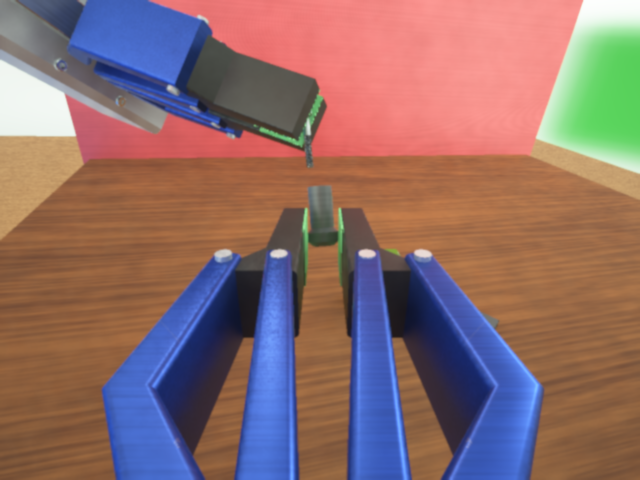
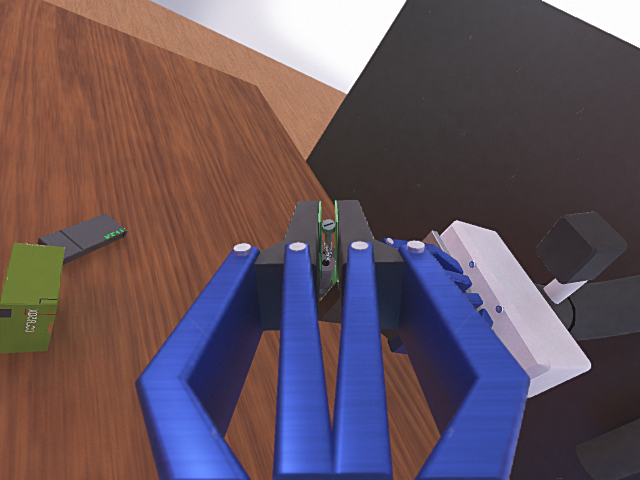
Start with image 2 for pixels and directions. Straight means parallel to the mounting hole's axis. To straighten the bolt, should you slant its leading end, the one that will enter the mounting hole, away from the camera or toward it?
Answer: toward
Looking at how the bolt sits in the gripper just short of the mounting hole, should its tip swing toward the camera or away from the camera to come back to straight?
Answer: Its tip should swing 5° toward the camera.
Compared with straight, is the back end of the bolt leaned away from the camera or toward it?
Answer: Toward the camera
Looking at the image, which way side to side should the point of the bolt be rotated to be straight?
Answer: Left
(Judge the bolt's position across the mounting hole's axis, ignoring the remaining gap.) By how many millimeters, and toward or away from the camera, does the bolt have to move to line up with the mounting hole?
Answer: 3.3 mm away from the camera.
